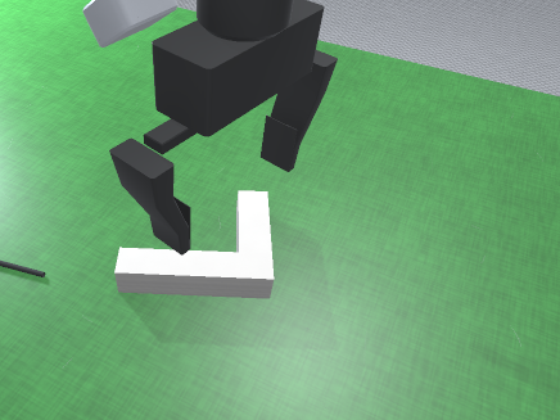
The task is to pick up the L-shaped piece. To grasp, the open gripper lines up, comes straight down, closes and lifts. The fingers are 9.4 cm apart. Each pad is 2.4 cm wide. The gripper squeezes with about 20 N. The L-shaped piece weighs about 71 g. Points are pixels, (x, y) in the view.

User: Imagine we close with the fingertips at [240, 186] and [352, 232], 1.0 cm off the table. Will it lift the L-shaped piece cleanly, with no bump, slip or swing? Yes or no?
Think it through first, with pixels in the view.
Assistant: Way in: clear.
The fingers overlap it by 1.1 cm from their tips.
They only catch its edge, so the first finger pushes it aside.
Answer: No
